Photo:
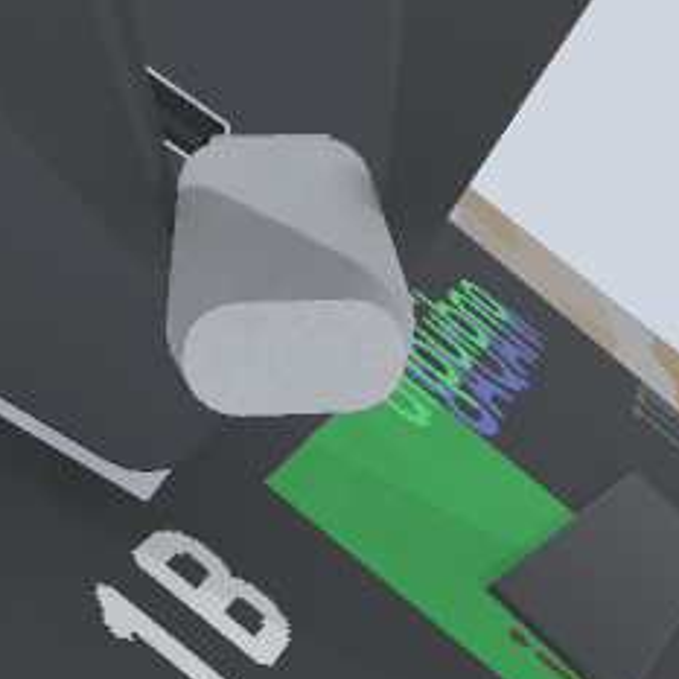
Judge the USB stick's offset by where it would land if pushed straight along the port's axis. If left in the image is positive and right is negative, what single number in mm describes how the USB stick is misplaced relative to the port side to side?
-11 mm

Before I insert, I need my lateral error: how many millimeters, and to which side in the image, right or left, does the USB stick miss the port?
11 mm, right

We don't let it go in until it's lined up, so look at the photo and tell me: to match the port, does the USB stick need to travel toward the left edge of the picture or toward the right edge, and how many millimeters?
Toward the left edge, 11 mm

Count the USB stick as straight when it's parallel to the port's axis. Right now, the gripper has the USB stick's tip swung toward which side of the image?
Left

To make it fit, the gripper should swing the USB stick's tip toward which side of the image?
Right

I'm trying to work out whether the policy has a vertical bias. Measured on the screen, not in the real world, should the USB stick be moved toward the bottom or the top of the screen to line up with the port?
Top

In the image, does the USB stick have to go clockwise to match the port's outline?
Yes.

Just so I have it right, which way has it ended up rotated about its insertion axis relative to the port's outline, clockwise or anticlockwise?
Anticlockwise
